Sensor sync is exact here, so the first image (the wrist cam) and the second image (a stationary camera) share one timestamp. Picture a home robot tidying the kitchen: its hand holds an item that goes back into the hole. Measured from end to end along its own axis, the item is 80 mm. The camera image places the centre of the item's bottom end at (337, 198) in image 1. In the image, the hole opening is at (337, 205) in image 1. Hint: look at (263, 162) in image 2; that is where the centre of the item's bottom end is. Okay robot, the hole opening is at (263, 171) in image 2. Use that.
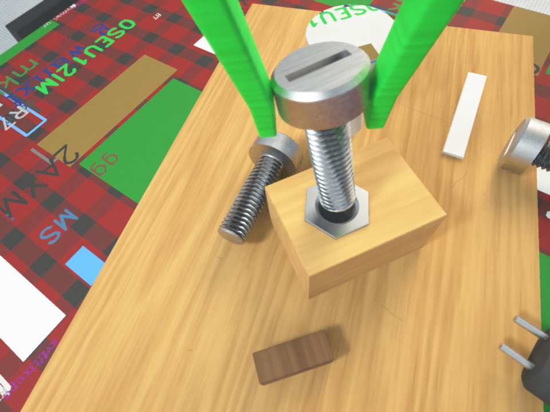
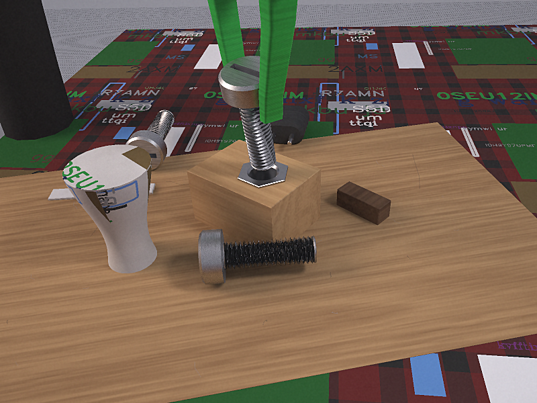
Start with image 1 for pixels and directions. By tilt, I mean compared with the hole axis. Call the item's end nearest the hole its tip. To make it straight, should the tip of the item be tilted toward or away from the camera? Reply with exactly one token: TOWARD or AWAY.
AWAY

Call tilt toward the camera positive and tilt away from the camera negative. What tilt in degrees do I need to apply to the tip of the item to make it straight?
-7.5°

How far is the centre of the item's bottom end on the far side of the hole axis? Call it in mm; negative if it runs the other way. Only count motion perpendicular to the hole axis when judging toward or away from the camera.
-0.5

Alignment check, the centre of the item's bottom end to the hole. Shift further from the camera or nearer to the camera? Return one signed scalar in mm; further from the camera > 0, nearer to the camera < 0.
0.5

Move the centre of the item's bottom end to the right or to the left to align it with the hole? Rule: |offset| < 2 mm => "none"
none

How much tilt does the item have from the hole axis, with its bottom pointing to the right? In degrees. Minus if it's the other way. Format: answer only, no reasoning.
10.5

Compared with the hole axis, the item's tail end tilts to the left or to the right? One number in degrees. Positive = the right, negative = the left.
-10.5

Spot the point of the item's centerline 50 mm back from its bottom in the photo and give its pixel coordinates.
(327, 127)

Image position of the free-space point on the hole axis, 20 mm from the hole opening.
(339, 186)

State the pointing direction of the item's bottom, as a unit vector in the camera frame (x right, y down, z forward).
[0.23, 0.61, 0.76]

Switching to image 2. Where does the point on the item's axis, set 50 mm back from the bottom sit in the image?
(253, 108)

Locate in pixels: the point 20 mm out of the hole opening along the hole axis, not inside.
(261, 148)

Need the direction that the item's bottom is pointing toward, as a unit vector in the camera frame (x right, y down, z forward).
[0.12, 0.66, 0.74]

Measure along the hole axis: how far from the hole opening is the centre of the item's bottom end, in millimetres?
8.4 mm

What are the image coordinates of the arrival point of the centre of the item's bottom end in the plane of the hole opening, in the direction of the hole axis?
(263, 171)

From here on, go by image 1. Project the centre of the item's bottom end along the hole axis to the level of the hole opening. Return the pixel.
(336, 205)
